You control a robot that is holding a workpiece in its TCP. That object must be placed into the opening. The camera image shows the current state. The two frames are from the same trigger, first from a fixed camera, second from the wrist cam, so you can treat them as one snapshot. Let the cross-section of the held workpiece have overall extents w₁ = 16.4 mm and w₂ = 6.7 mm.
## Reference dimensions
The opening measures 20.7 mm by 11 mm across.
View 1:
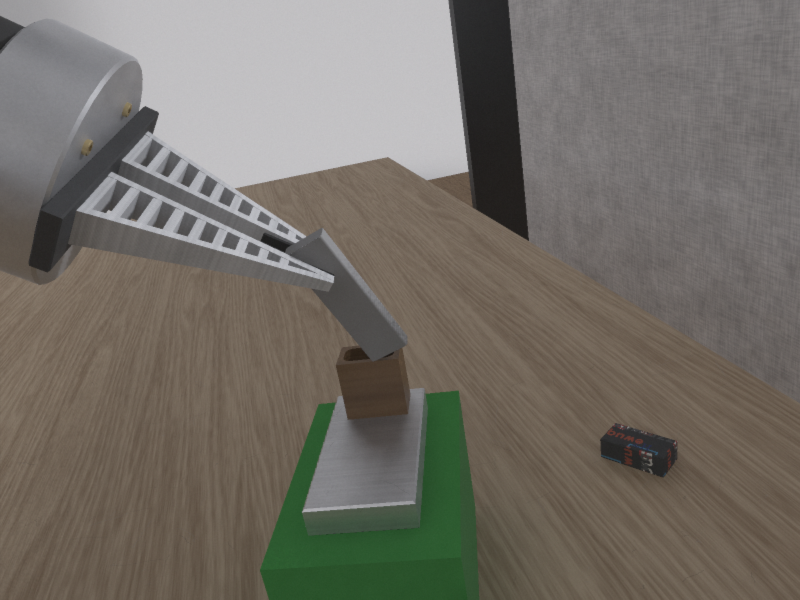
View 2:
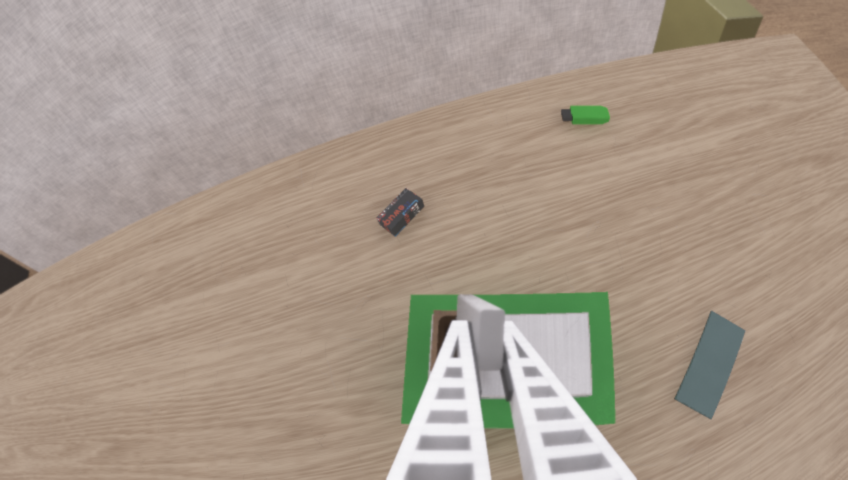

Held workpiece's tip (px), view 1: (389, 348)
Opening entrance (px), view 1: (369, 352)
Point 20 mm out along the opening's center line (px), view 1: (360, 307)
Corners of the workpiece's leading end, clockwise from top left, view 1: (372, 351), (407, 334), (407, 345), (372, 362)
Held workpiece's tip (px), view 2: (465, 314)
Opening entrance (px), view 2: (451, 340)
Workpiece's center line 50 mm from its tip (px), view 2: (487, 336)
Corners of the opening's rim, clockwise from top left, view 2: (438, 315), (465, 315), (463, 366), (435, 365)
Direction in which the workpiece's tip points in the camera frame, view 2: [-0.04, 0.07, 1.00]
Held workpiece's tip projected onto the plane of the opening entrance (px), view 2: (465, 317)
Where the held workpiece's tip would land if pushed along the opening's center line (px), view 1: (391, 356)

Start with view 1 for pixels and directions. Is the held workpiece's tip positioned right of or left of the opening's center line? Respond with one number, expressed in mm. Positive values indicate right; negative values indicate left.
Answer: 8

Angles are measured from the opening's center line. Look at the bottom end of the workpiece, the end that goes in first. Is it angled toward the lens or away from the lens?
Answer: away

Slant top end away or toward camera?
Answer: away

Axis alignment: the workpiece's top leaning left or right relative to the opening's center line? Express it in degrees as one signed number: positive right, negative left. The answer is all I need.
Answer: -24

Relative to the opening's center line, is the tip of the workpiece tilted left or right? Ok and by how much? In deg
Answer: Right, 24°

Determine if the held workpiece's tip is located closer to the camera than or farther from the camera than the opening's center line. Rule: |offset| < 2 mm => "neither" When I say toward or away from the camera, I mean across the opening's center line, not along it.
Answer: Closer

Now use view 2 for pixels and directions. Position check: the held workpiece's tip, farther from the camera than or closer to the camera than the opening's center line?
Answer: Farther
